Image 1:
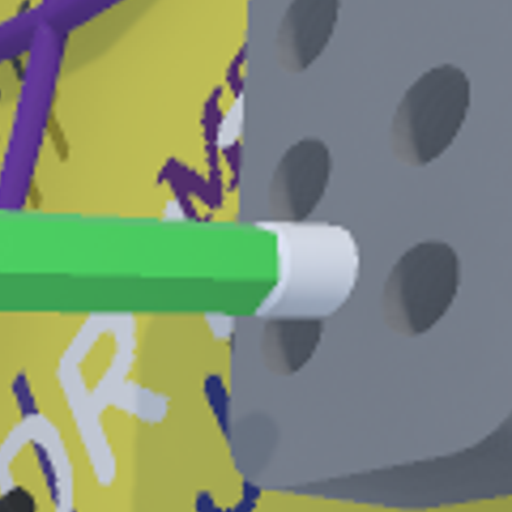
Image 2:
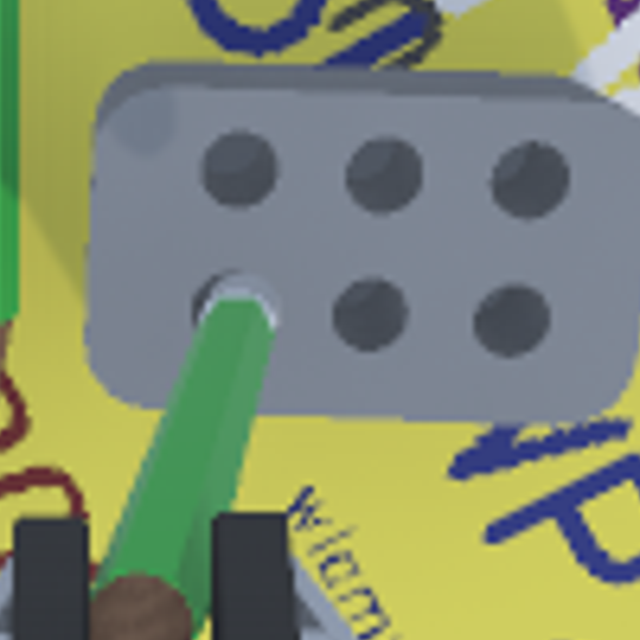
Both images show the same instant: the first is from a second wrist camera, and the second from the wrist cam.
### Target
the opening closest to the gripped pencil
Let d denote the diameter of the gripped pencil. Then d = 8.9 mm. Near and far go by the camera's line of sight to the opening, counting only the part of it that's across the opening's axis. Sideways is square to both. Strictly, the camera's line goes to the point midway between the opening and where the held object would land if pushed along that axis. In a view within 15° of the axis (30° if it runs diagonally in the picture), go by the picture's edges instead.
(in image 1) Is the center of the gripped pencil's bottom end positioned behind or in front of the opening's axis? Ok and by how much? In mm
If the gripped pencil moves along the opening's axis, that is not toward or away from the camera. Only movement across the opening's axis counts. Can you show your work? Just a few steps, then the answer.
Image 1: leading end at [330, 272], opening at [419, 289]
Image 2: leading end at [243, 307], opening at [229, 309]
Let g be the gap along the axis, d the offset away from image 1's camera, and s the offset downward in image 1
s ≈ 0.6 mm
In image 1 it looks 8.9 mm out along the axis: 0.68 g + 0.73 d = 8.9
In image 2 it looks 0.2 mm out along the axis: 0.27 g - 0.67 d - 0.69 s = 0.2
Solving: g = 9.8 mm, d = 3.0 mm
=> 3.0 mm behind

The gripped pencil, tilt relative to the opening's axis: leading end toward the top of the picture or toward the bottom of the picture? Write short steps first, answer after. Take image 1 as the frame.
Leading end at [330, 272]
30 mm back along its center line: [96, 264]
If it were straight, that would be at [98, 211]
The difference has a component of 51.4 px toward the bottom of the picture
At about 11.92 px/mm, that's 51.4 / 11.92 = 4.3 mm
Its back end leans asin(4.3 / 30) = 8° that way, so its leading end points toward the top of the picture
=> Up

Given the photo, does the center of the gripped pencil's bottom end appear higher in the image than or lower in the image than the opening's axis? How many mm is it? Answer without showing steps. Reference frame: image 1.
0.6 mm lower
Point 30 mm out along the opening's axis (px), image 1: [201, 231]
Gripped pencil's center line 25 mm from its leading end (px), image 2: [225, 362]
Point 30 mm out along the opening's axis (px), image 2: [247, 380]
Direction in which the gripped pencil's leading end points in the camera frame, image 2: [0.21, -0.31, 0.93]
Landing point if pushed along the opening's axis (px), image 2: [237, 287]
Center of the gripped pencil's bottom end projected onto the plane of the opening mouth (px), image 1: [395, 289]
